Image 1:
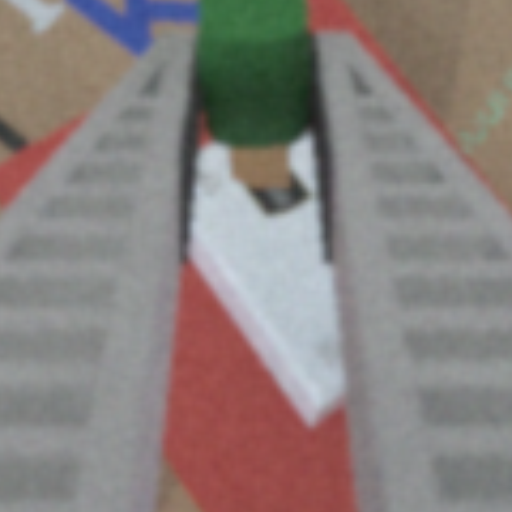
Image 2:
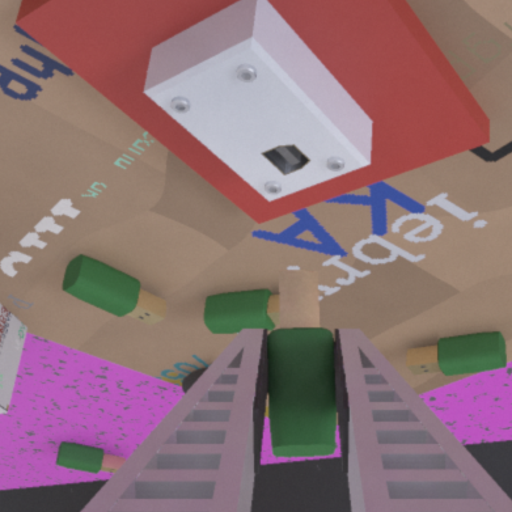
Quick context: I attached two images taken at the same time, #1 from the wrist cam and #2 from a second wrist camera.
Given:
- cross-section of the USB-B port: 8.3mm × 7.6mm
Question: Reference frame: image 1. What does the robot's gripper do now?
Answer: Tilt the grasped USB-B connector's back end 7.2° to the right and 6.6° nearer to the camera, pivoting on its leading end. Twist it 35.3° anticlockwise, as seen from its back end. Move the grasped USB-B connector 2.9 mm to the right and 11.5 mm further from the camera. Then slide it straight in.
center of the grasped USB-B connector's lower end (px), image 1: (260, 160)
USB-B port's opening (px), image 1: (275, 187)
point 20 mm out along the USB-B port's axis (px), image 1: (287, 135)
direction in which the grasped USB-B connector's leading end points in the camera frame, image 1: [0.03, 0.55, 0.83]
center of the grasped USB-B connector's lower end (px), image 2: (298, 277)
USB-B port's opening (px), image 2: (287, 158)
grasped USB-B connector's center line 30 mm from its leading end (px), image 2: (303, 431)
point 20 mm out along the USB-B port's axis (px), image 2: (280, 234)
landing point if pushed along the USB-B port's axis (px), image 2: (311, 127)
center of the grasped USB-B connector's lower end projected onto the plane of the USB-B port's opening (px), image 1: (241, 254)
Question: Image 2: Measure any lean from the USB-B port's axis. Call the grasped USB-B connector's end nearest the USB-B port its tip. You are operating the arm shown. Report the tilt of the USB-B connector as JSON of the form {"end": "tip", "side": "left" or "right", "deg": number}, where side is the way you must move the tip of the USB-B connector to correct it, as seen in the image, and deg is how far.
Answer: {"end": "tip", "side": "right", "deg": 6.2}
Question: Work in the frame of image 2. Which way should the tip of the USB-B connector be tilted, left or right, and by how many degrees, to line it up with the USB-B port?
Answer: Right, 6.2 degrees
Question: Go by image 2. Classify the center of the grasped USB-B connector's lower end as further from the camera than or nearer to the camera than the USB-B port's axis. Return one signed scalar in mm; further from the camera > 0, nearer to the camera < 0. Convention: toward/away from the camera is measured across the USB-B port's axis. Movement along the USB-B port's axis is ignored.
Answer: -11.0
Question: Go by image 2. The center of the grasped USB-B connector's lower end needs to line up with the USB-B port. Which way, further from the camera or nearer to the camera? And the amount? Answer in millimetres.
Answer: further, 11.0 mm
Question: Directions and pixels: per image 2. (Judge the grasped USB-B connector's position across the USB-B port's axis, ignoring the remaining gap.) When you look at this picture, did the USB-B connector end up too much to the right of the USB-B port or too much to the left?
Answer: right
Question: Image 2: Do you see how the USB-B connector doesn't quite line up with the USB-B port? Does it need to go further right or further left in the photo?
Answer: It needs to go further left.
